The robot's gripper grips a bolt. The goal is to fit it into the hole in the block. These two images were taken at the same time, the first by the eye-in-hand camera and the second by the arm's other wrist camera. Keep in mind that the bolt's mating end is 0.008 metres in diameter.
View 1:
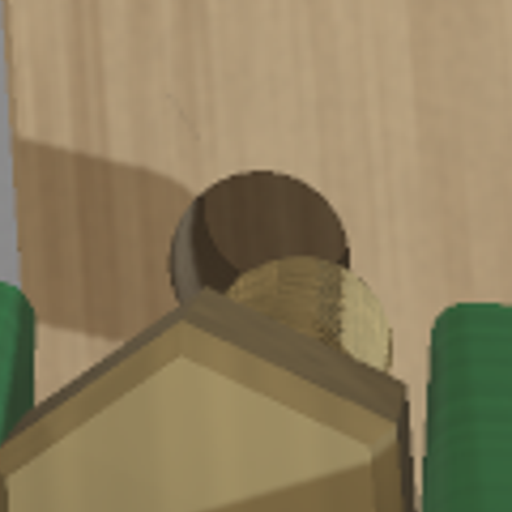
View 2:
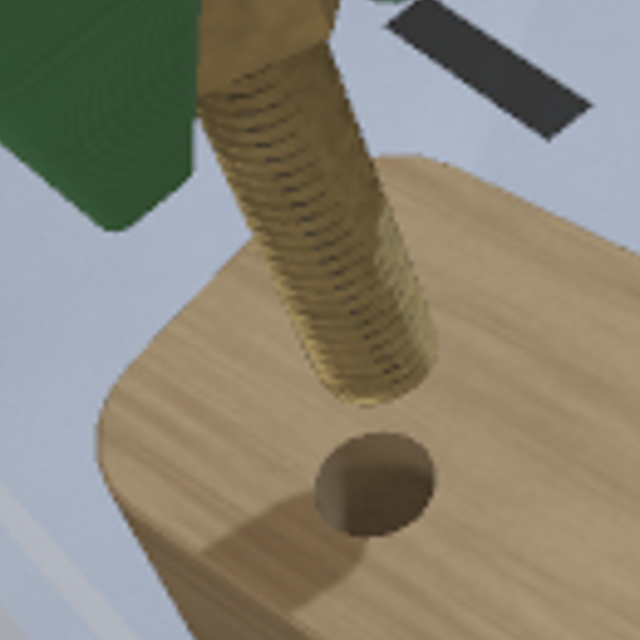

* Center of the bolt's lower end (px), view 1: (300, 349)
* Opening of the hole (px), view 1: (259, 262)
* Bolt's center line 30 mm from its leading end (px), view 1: (229, 498)
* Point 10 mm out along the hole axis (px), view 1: (247, 294)
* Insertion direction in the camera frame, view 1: [-0.03, 0.09, 0.99]
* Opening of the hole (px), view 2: (374, 483)
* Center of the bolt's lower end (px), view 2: (376, 354)
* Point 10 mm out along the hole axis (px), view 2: (341, 399)
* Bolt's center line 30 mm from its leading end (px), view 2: (238, 21)
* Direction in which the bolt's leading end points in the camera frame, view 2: [0.29, 0.58, 0.76]
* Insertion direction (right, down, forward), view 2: [0.27, 0.60, 0.75]
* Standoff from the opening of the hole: 13.5 mm
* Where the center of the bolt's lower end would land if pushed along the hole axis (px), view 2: (418, 472)
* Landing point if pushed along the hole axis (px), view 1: (313, 301)

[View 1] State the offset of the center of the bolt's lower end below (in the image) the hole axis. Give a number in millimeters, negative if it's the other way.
1.8

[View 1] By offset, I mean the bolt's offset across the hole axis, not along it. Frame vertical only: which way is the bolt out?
Toward the bottom

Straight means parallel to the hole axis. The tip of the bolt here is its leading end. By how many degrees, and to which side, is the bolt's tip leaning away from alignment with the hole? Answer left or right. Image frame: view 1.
2 degrees, right

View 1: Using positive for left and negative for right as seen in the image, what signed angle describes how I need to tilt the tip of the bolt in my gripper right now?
2°

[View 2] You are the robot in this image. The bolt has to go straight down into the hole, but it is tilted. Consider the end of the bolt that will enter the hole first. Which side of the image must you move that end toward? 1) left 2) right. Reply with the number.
1

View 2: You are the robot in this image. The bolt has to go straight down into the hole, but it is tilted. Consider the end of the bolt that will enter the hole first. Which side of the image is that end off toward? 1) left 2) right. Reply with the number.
2
